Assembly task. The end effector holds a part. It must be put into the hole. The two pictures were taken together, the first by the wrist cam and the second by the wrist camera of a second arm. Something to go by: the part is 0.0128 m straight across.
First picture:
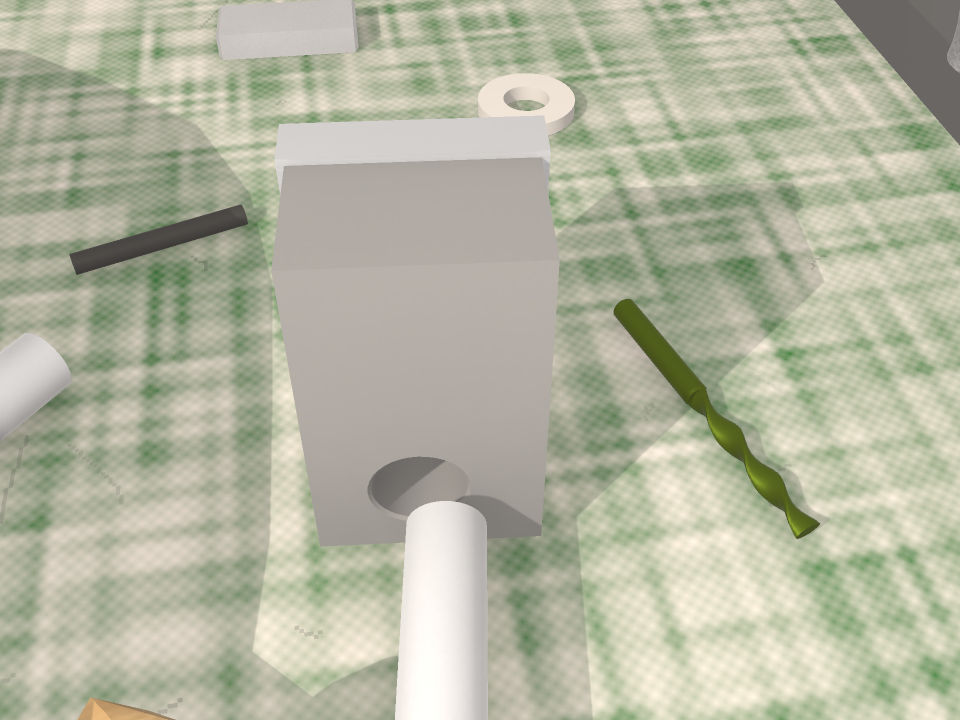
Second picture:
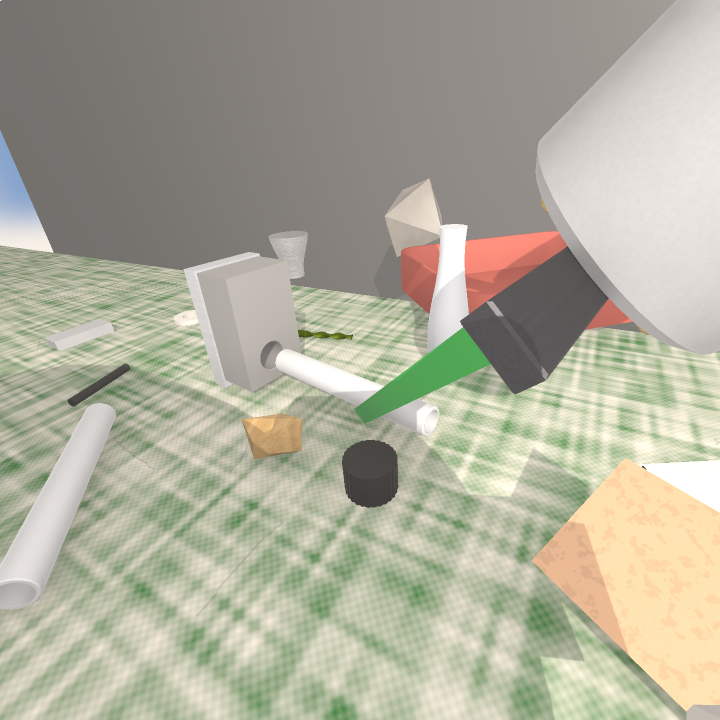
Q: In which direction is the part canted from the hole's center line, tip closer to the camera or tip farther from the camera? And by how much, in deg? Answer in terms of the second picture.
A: 3° farther
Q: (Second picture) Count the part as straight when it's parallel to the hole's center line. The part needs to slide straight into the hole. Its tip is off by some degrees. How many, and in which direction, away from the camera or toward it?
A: 3 degrees, away from the camera.
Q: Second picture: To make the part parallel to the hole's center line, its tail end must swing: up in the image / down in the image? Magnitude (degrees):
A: 2° up
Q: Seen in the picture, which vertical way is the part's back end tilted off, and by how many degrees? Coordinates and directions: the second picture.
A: Down, 2°
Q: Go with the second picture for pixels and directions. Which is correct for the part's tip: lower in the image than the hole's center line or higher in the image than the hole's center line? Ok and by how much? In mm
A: 0.1 mm lower
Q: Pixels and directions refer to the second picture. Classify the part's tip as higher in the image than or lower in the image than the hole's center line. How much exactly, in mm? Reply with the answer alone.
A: 0.1 mm lower
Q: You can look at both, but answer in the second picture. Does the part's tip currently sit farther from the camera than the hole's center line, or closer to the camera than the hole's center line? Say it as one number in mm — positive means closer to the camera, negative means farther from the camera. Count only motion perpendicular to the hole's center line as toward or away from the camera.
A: -5.4
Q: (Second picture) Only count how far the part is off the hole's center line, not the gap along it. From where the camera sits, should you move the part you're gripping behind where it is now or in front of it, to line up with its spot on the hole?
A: In front
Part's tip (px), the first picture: (446, 525)
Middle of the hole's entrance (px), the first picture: (419, 490)
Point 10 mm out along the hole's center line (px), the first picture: (420, 541)
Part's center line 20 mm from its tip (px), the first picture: (443, 637)
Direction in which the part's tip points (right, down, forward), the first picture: [0.00, -0.70, 0.71]
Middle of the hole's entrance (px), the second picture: (272, 355)
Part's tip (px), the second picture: (285, 360)
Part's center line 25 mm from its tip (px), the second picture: (316, 373)
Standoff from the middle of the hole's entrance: 4.6 mm
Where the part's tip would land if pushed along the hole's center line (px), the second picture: (279, 358)
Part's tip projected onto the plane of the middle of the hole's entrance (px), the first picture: (445, 502)
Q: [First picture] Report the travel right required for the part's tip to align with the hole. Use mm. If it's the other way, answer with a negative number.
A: -4.1
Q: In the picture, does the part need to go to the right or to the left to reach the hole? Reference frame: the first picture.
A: It needs to go to the left.
